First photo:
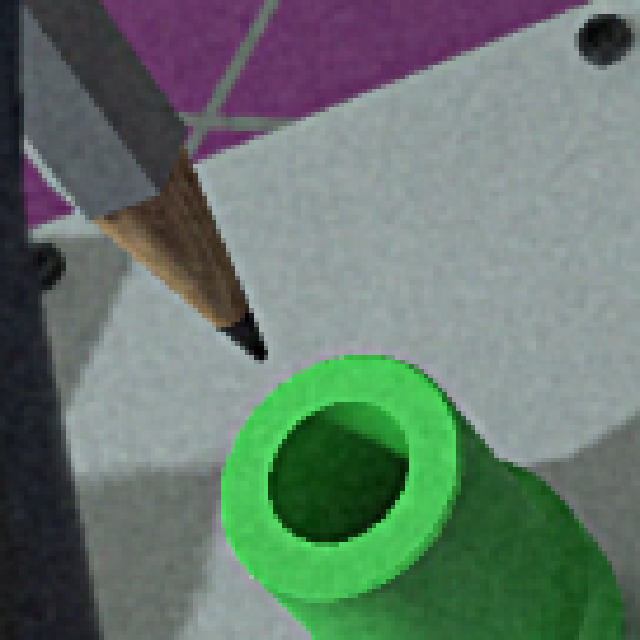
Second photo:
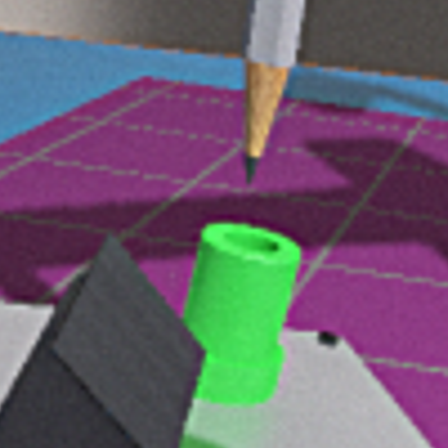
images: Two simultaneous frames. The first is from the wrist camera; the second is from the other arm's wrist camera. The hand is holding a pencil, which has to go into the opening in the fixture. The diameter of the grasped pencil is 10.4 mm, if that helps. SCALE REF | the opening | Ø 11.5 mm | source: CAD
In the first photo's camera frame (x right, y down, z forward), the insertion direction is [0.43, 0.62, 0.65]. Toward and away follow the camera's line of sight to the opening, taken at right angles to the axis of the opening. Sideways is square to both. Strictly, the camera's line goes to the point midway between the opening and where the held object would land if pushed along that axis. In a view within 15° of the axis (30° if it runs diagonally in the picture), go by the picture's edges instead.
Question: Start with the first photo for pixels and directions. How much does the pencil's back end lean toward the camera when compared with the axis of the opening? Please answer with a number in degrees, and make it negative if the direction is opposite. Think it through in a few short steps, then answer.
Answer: If it were straight, the pencil would be seen about 38° from end-on
It's seen about 42° from end-on
Its back end leans 42 - 38 = 4° away from the camera, so its leading end points toward the camera
Answer: -4

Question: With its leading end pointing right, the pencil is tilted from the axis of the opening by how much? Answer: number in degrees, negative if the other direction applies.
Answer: -4

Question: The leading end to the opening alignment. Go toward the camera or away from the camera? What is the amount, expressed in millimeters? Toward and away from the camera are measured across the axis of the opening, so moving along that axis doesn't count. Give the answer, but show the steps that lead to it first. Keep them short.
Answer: The first photo: leading end at [261, 355], opening at [338, 471]
The second photo: leading end at [248, 184], opening at [252, 241]
Let g be the gap along the axis, d the offset away from the first photo's camera, and s the offset to the right in the first photo
s ≈ 1.4 mm
In the first photo it looks 9.7 mm out along the axis: 0.58 g + 0.81 d = 9.7
In the second photo it looks 10.7 mm out along the axis: 0.96 g - 0.21 d + 0.2 s = 10.7
Solving: g = 11.6 mm, d = 3.6 mm
Answer: toward, 3.6 mm

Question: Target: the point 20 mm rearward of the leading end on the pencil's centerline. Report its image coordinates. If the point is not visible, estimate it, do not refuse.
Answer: [145, 194]

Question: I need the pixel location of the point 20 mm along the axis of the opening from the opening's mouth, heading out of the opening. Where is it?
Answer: [224, 343]

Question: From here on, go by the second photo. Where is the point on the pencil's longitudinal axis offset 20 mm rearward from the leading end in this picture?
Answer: [263, 83]

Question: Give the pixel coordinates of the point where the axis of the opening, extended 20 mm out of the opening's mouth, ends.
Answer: [276, 146]

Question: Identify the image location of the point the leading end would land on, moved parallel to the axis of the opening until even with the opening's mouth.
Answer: [234, 239]

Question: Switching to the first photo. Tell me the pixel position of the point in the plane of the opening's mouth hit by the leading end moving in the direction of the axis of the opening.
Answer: [325, 429]

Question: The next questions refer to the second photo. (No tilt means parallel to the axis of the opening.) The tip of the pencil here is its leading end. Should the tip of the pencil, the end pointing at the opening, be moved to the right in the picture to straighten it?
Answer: No

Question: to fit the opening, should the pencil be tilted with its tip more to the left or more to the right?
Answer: left

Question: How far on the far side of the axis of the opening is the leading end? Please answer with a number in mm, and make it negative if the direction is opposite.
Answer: -1.6
